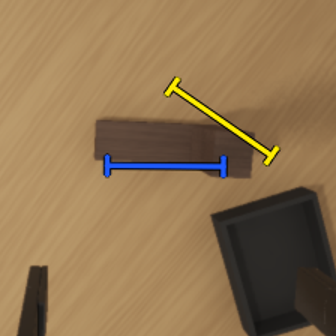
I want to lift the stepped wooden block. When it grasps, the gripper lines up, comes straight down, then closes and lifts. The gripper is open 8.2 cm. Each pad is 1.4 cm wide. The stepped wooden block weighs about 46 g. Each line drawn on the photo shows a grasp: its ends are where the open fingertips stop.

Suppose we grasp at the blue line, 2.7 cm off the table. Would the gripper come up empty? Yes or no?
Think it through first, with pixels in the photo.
Open fingertips: (107, 165) and (223, 166)
Way in: a finger hits the stepped wooden block at (249, 166).
Answer: Yes
